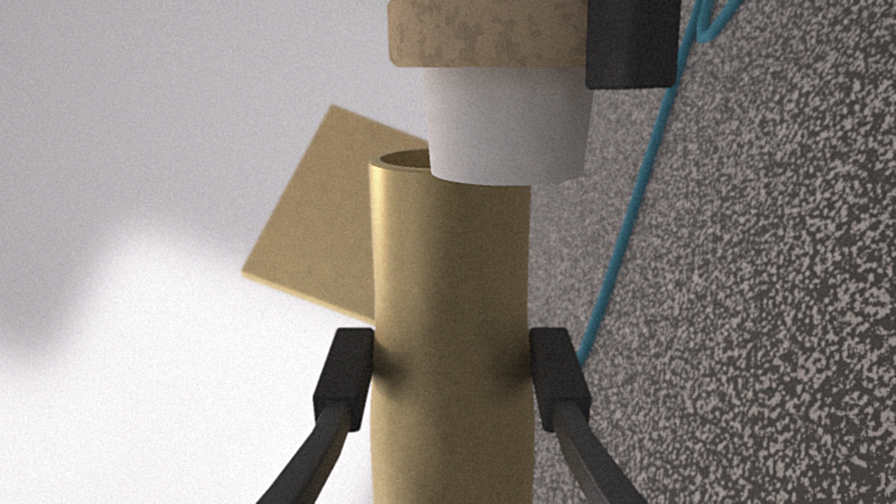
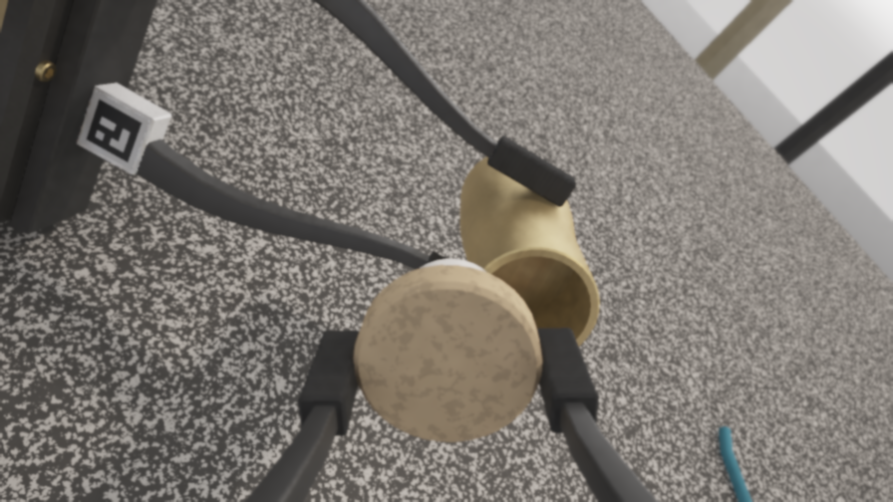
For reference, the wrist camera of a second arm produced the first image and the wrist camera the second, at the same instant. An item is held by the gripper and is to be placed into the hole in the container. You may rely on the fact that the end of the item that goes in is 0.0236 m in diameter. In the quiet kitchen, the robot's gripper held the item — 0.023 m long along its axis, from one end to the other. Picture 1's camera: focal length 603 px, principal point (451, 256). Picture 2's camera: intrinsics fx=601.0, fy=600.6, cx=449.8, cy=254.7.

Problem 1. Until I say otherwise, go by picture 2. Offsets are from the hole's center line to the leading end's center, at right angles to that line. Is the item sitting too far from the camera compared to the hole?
No
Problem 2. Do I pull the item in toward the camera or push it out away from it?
Push it out away from the camera, 1.9 mm.
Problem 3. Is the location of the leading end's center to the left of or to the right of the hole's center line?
Left
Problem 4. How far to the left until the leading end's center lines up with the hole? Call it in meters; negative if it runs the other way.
-0.0171
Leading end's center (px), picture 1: (506, 171)
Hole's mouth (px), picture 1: (450, 157)
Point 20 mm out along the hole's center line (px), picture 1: (449, 32)
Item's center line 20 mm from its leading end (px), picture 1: (509, 24)
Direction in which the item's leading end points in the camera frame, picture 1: [0.01, 0.95, 0.30]
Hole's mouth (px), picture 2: (533, 308)
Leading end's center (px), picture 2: (451, 307)
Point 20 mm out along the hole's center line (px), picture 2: (544, 360)
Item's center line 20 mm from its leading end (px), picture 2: (447, 358)
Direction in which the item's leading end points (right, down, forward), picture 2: [0.03, -0.38, 0.92]
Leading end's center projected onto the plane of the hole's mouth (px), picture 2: (451, 306)
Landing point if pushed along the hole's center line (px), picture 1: (506, 172)
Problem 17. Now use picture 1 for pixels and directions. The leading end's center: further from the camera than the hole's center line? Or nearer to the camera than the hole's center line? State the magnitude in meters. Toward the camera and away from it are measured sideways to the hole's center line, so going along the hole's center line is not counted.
Nearer, 0.0148 m
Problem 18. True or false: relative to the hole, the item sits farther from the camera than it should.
False
